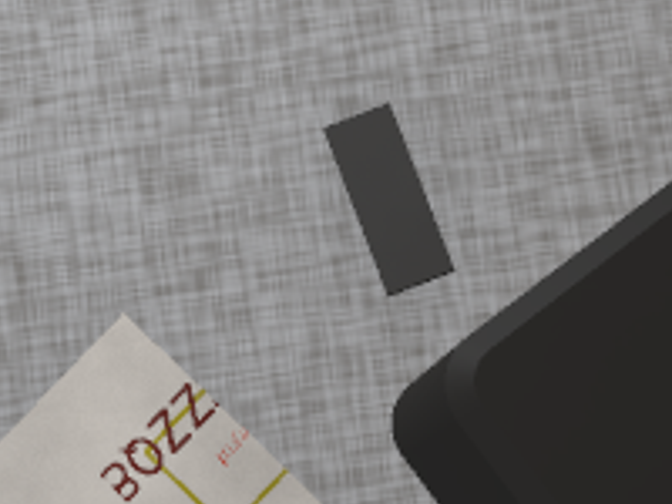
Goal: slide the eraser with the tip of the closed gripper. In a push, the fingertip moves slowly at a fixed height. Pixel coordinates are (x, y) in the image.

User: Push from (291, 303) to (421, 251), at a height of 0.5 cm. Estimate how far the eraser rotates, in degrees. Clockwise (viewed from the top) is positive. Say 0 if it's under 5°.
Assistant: -33
